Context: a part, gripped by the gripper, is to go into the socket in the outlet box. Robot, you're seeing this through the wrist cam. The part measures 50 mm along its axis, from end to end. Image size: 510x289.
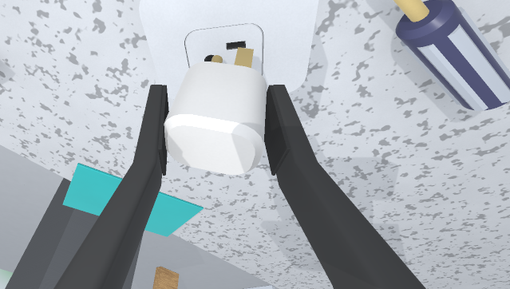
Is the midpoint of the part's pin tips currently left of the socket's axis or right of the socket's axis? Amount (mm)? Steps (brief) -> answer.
Tip at x=231, y=61, socket at x=224, y=60
Gap along the axis ≈ 2.9 mm
Pushed straight in, it lands at x=230, y=57
Its miss has a component of 6.3 px right
Scale that way ≈ 2.32 px/mm
Offset = 6.3 / 2.32 = 2.7 mm
So: right, 2.7 mm
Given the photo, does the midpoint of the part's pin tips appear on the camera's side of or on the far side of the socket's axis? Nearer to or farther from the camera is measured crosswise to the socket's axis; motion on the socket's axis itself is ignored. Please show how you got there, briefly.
Tip at x=231, y=61, socket at x=224, y=60
Gap along the axis ≈ 2.9 mm
Pushed straight in, it lands at x=230, y=57
Its miss has a component of 1.8 px towards the camera
Scale that way ≈ 2.03 px/mm
Offset = 1.8 / 2.03 = 0.9 mm
So: camera's side
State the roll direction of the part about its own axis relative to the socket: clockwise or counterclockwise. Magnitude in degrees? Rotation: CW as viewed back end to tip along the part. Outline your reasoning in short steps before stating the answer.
Across its tip, its midline runs from x=212, y=58 to x=250, y=63
Matched to the socket, that would run from x=212, y=61 to x=250, y=60
So it's rolled about 10° clockwise
So: clockwise, 10 deg
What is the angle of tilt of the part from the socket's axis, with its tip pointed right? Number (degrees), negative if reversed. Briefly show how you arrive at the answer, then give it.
Tip at x=231, y=61
30 mm back along its center line: x=220, y=107
If it were straight, that would be at x=233, y=107
The difference has a component of 13.2 px left
At about 2.94 px/mm, that's 13.2 / 2.94 = 4.5 mm
Its back end leans asin(4.5 / 30) = 9° that way, so its tip points right
So: +9
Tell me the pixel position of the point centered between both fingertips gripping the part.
x=215, y=101
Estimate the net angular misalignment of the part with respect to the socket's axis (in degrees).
9 deg
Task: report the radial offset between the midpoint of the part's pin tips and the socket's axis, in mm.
2.9 mm
